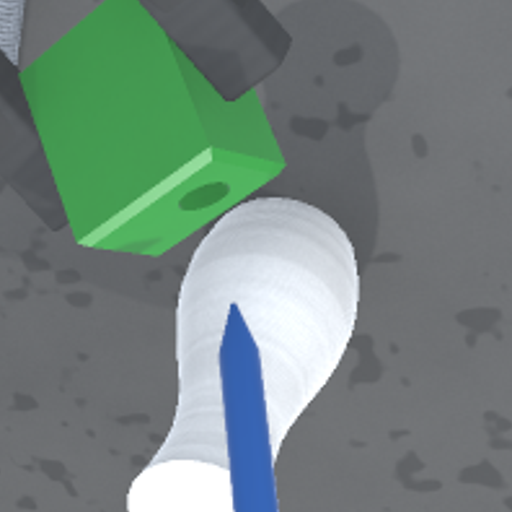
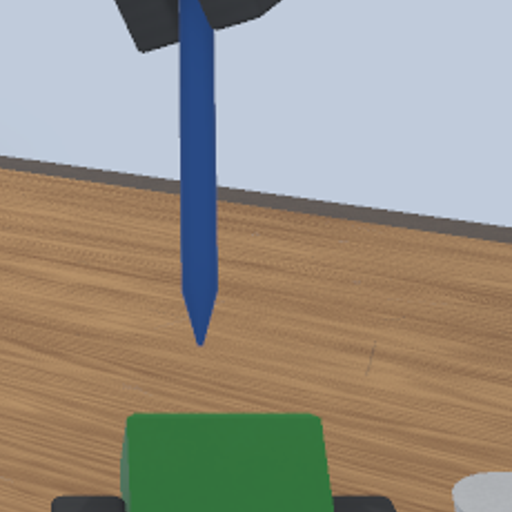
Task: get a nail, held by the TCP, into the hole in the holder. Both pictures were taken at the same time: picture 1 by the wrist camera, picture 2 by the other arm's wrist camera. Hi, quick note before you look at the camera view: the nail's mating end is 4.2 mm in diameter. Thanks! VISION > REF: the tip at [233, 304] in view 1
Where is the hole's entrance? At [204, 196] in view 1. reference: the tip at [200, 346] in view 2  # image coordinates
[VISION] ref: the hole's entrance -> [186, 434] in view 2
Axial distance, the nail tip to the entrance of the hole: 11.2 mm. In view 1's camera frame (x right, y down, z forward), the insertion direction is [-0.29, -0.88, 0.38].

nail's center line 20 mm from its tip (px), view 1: [252, 475]
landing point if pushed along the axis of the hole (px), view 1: [197, 210]

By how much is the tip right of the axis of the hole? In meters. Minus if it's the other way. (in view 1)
-0.0012

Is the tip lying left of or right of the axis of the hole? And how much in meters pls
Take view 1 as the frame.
left, 0.0012 m

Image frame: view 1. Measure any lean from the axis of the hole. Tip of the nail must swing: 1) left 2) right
1

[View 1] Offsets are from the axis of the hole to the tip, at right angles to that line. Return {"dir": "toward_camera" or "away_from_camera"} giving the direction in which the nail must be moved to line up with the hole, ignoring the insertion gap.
{"dir": "toward_camera"}

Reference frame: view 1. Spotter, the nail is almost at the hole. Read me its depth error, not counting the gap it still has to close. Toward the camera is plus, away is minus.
-2.8 mm
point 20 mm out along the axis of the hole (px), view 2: [174, 269]

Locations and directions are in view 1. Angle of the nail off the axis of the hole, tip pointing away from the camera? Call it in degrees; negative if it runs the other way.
18

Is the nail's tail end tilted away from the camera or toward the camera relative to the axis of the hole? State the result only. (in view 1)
toward
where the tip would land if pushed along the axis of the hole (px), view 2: [208, 440]
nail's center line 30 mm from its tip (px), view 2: [197, 88]
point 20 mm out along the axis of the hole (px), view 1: [272, 370]

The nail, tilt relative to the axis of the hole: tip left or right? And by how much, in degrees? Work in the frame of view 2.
left, 4 degrees

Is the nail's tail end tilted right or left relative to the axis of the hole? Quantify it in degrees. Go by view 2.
right, 4 degrees
